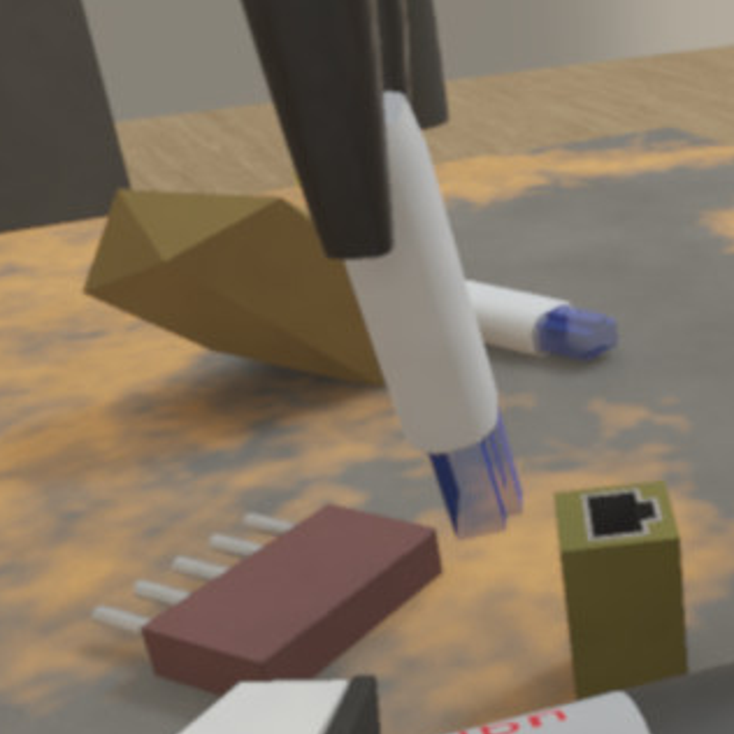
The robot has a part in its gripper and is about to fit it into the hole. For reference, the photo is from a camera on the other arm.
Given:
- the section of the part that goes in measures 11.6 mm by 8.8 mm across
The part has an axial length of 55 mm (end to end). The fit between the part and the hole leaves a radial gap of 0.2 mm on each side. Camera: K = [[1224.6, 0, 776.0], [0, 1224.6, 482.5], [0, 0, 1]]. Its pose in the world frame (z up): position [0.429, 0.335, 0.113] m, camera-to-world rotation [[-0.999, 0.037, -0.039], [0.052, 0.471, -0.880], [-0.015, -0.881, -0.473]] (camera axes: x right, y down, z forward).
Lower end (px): x=482, y=512
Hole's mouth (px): x=614, y=514
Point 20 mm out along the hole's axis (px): x=602, y=382
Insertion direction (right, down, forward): [0.01, 0.88, 0.47]
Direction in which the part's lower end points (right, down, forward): [0.12, 0.82, 0.57]
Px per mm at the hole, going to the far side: 3.5
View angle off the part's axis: 57.2°
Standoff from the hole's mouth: 3 mm
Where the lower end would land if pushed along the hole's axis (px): x=485, y=529
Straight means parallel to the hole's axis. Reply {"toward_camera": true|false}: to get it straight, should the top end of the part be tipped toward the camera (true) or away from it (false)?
{"toward_camera": false}
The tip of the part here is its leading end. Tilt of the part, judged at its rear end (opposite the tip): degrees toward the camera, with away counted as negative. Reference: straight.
5.1°
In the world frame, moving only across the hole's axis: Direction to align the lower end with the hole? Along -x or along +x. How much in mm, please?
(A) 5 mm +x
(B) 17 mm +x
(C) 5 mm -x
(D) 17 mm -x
D
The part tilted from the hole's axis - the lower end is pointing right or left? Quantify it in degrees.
7.1° right
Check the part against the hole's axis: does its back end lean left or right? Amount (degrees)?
7.1° left
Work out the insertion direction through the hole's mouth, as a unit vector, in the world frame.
[0.00, 0.00, -1.00]
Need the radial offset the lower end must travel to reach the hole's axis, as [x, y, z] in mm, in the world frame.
[-17.4, -3.0, 0.0]
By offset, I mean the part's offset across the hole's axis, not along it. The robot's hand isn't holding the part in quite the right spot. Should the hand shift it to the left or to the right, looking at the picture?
It should shift it to the right.
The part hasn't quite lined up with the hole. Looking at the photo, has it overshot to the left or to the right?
It has overshot to the left.
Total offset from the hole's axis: 18 mm
